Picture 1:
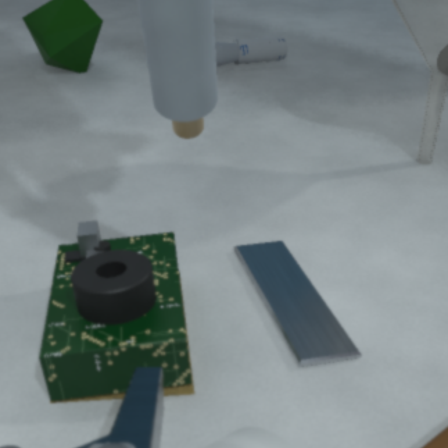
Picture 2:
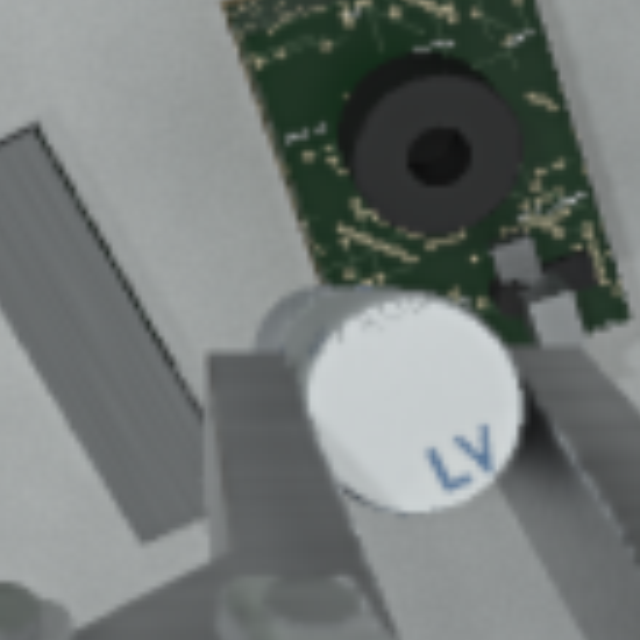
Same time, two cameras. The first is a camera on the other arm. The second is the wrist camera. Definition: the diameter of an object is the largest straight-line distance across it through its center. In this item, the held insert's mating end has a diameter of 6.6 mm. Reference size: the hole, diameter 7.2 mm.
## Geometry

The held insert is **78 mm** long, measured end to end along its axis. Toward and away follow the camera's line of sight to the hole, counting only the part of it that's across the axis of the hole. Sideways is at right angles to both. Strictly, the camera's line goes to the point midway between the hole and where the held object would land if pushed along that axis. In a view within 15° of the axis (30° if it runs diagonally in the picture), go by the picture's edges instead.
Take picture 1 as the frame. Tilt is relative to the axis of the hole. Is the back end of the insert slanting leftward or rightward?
It slants leftward.

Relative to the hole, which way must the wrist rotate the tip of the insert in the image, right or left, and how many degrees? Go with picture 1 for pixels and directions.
Left, 2 degrees

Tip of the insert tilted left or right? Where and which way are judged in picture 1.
Right

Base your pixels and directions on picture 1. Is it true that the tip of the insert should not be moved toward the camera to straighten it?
No

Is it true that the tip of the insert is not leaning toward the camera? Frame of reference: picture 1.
Yes

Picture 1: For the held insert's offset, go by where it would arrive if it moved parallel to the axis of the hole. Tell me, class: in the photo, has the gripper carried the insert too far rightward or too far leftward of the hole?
It has carried it too far rightward.

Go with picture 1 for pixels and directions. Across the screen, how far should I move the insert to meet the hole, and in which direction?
21 mm to the left
